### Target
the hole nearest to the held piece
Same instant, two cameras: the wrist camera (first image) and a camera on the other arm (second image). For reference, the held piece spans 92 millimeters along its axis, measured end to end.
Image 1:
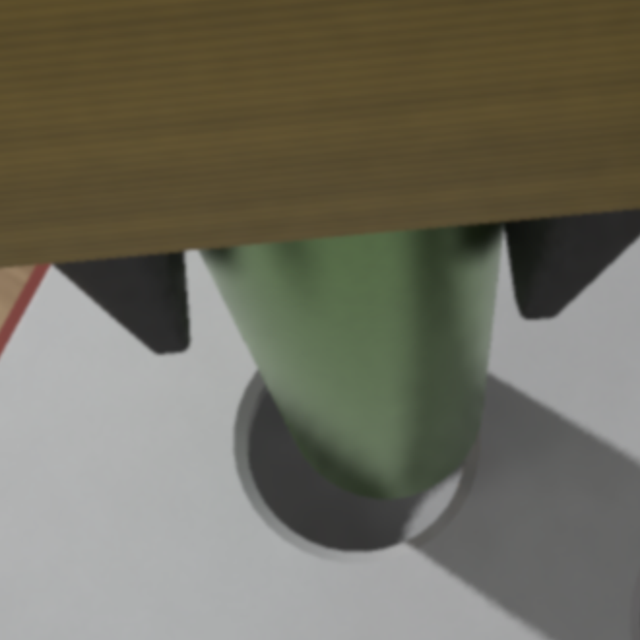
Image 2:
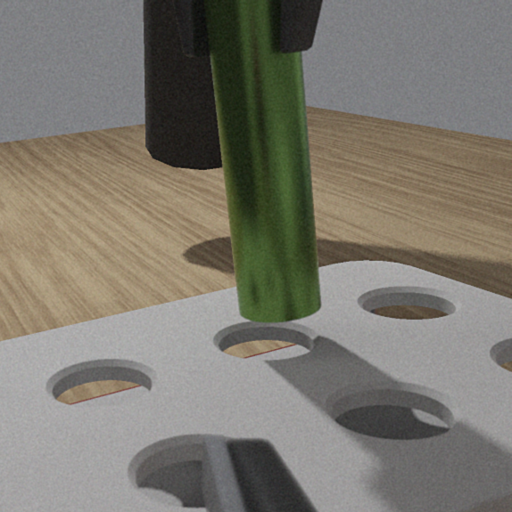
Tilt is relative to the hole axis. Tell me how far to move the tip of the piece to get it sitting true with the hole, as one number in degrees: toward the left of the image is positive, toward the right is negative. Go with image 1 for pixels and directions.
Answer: 4.1°

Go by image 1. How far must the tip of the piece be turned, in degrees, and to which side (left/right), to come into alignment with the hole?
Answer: 4.1 degrees, left

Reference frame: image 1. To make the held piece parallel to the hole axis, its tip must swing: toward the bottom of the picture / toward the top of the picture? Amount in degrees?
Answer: 1.9° down

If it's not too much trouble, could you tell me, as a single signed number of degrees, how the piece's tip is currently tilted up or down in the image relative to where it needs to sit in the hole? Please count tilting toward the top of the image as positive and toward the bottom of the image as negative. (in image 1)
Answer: +1.9°

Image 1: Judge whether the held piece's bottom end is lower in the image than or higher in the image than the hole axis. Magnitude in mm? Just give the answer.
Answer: 2.3 mm higher

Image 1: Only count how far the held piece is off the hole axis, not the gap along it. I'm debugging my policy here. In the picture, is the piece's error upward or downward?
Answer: Upward
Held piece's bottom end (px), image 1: [384, 401]
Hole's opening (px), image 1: [356, 439]
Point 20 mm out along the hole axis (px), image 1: [359, 396]
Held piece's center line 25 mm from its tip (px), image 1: [374, 346]
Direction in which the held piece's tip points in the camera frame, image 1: [0.12, 0.28, 0.95]
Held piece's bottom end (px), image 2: [279, 307]
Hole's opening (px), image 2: [265, 338]
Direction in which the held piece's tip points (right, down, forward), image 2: [0.17, 0.93, 0.33]
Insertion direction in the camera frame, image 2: [0.09, 0.93, 0.35]
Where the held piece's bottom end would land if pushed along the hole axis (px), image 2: [280, 338]
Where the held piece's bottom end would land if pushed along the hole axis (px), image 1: [382, 419]

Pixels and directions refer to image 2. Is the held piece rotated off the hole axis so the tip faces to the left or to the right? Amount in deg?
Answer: 4.5° right

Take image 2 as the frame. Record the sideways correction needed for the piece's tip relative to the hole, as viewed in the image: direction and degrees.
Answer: Left, 4.5°
